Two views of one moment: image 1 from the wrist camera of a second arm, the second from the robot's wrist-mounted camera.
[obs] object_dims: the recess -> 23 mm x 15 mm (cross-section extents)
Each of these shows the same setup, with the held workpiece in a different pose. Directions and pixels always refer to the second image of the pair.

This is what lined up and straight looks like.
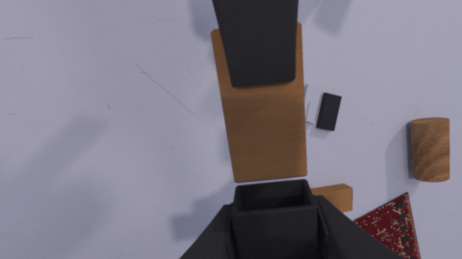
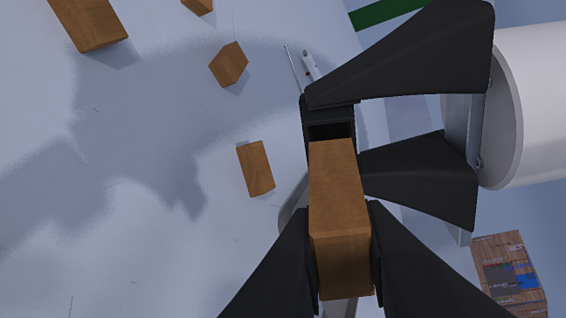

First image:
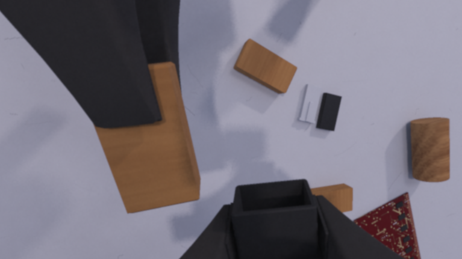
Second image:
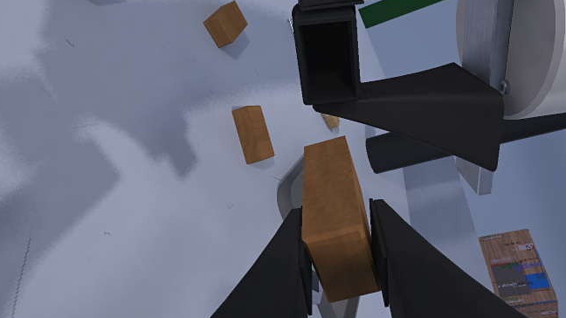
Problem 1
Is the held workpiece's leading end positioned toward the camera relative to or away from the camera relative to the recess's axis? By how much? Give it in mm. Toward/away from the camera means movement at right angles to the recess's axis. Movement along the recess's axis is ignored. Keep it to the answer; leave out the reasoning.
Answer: Away, 35 mm
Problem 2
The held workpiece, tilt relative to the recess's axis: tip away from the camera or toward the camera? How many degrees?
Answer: 0 deg
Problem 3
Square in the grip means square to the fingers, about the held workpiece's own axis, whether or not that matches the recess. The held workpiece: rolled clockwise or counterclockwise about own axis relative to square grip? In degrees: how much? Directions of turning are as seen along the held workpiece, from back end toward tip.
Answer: Counterclockwise, 10 deg
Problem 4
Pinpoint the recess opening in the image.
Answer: (328, 62)
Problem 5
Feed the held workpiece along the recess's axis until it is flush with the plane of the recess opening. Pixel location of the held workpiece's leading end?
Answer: (333, 163)
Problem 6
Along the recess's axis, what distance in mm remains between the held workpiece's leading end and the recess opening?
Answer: 2 mm
